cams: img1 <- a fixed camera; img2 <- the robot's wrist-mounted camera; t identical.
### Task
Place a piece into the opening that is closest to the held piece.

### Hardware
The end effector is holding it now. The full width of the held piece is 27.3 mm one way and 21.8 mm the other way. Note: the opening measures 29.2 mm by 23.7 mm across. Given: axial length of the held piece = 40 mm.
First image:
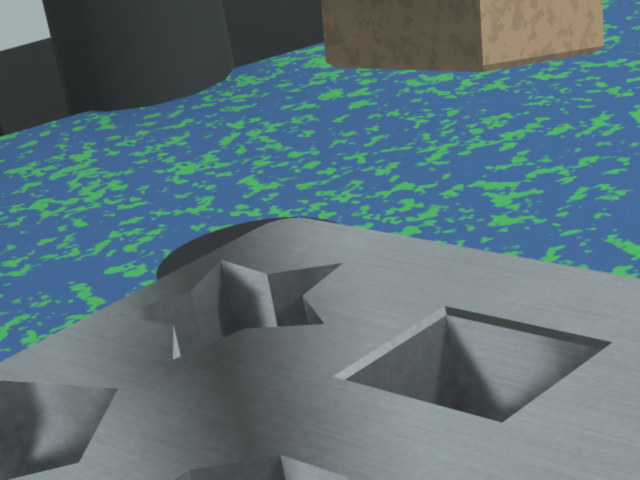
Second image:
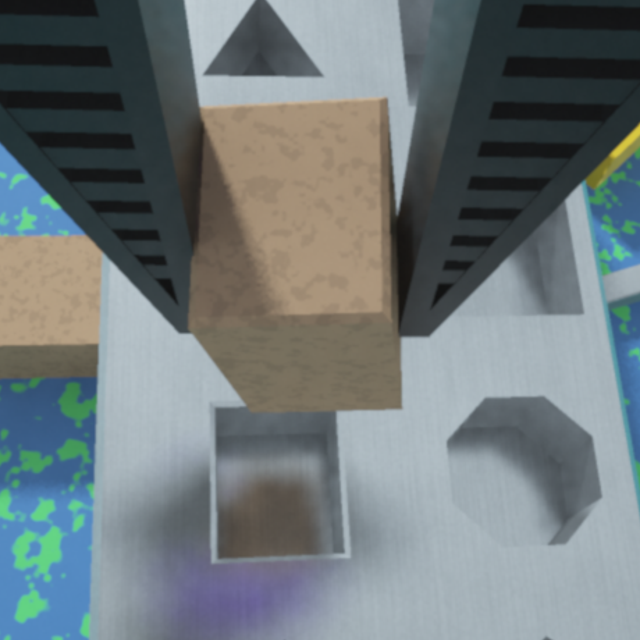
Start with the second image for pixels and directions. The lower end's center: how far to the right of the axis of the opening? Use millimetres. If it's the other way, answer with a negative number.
+2.9
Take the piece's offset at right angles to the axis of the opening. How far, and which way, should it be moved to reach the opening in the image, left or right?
2.9 mm left
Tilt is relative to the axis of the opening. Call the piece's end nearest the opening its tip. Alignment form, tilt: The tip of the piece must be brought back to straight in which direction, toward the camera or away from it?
The tip must be brought back 6° toward the camera.
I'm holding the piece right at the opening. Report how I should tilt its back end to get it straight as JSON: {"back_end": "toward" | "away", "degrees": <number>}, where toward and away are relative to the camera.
{"back_end": "away", "degrees": 6}
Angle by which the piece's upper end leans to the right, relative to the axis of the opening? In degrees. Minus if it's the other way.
-10
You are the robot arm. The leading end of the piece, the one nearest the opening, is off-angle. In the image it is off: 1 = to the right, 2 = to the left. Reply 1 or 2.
1
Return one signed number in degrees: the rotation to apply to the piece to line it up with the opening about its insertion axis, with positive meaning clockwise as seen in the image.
-3
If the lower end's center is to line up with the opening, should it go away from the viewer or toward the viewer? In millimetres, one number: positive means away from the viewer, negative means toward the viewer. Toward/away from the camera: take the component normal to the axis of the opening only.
-12.7
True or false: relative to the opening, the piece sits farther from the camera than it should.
True
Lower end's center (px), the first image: (463, 60)
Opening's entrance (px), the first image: (471, 359)
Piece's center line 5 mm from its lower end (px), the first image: (460, 20)
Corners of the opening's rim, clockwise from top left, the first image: (341, 374), (445, 309), (603, 343), (500, 417)
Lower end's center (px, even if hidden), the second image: (327, 323)
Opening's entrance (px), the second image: (278, 477)
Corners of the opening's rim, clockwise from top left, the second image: (214, 405), (336, 402), (345, 552), (216, 558)
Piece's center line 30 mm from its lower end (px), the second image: (301, 241)
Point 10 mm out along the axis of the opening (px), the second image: (280, 464)
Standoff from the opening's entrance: 47.3 mm
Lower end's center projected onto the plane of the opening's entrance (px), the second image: (306, 417)
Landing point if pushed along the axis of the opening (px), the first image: (511, 393)
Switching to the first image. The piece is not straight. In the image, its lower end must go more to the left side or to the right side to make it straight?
right
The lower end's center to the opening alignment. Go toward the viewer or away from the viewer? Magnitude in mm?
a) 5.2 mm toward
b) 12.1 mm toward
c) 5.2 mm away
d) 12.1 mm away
d
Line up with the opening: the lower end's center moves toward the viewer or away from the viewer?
Away
